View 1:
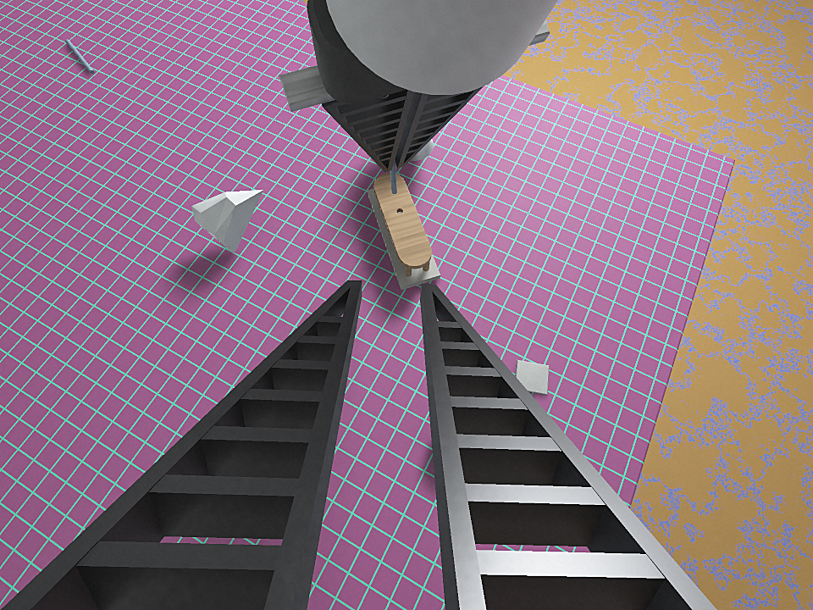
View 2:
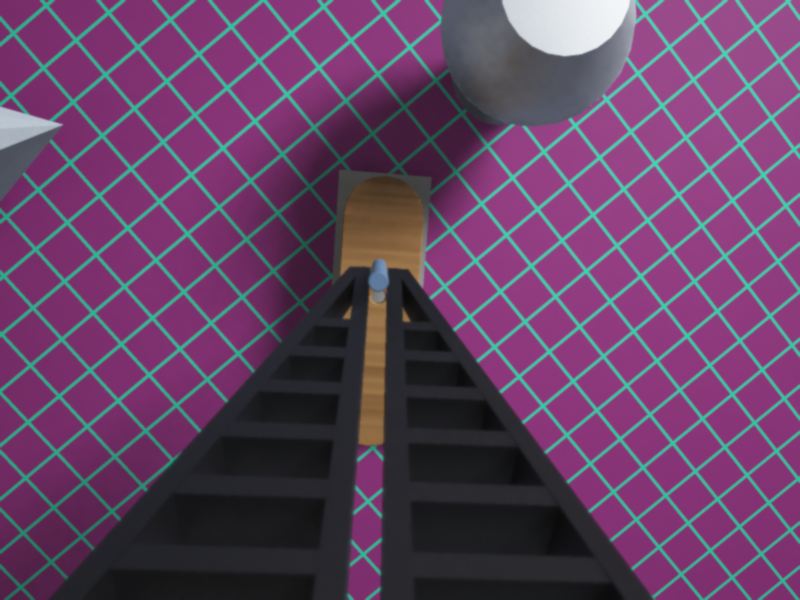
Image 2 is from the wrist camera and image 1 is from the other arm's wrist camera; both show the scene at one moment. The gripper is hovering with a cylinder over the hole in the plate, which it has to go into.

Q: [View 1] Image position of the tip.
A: [394, 191]
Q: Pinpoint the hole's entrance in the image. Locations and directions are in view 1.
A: [399, 211]
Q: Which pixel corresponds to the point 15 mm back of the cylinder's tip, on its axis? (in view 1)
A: [393, 179]
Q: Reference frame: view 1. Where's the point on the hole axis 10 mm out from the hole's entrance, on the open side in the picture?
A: [399, 203]
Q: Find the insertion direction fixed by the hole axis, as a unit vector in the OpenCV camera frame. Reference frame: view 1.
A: [0.01, 0.37, 0.93]
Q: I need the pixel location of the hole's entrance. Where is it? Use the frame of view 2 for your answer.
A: [378, 296]
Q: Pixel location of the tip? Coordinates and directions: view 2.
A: [379, 265]
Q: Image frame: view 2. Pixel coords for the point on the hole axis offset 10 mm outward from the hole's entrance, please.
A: [378, 299]
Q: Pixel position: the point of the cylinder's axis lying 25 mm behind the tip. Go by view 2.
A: [378, 271]
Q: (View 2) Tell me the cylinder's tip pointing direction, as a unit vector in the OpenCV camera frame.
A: [-0.03, -0.11, 0.99]
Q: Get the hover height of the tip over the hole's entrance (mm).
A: 10.9 mm
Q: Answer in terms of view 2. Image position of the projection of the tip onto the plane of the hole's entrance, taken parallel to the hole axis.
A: [378, 264]
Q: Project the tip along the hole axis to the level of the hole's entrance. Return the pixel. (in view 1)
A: [394, 200]
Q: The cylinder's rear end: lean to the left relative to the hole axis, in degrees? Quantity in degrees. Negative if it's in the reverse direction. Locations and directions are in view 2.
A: +1
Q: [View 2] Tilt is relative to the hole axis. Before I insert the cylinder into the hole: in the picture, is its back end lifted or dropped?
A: Dropped
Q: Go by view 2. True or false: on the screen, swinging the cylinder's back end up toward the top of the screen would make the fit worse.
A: False
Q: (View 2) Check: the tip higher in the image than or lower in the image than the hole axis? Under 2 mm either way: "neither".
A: Higher
